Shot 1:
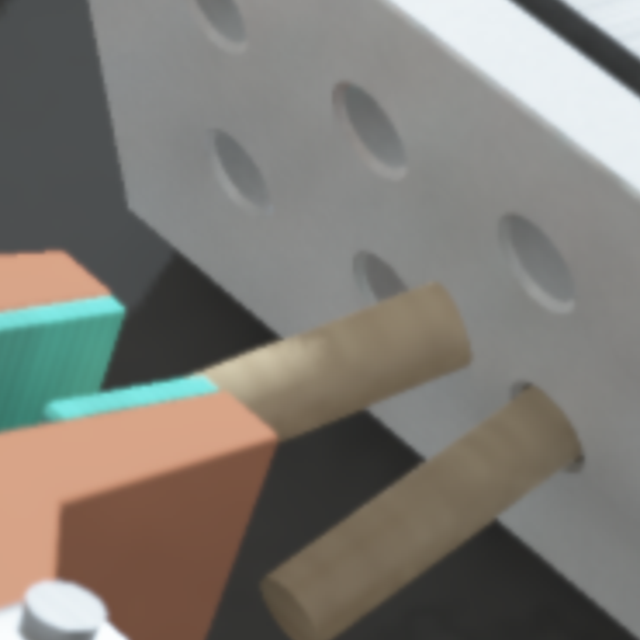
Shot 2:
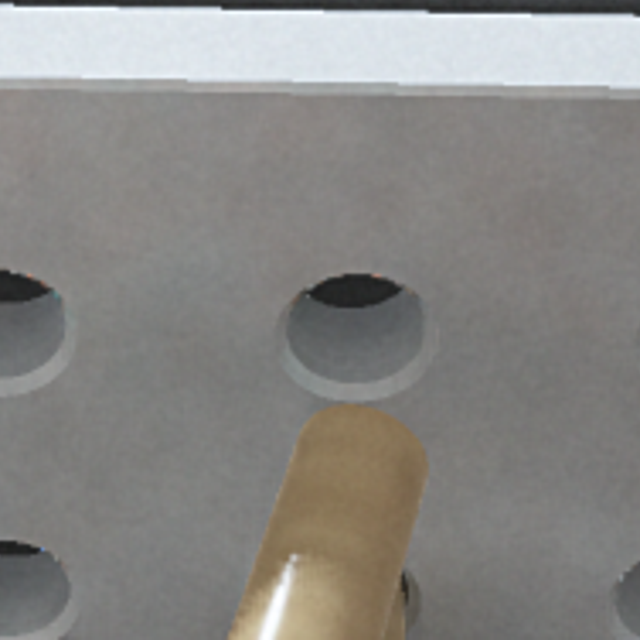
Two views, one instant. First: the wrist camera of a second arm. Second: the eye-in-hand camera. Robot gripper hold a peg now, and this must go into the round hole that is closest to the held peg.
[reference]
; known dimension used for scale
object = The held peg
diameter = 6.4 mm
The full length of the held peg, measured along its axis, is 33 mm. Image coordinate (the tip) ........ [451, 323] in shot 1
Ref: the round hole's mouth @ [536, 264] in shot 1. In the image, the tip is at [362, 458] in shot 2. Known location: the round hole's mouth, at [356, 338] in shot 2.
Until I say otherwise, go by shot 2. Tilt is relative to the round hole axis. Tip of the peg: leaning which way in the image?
Right
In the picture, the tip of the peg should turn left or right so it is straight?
left
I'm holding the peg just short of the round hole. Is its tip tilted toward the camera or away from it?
Away from the camera.
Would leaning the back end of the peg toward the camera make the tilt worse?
Yes
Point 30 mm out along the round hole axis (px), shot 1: [206, 494]
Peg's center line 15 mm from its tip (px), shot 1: [254, 401]
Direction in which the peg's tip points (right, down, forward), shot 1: [0.86, -0.38, 0.34]
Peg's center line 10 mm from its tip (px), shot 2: [312, 618]
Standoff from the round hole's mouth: 8.1 mm
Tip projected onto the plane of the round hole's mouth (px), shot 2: [356, 338]
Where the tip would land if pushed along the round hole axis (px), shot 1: [536, 263]
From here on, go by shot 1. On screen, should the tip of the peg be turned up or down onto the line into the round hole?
up
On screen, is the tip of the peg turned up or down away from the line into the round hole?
down
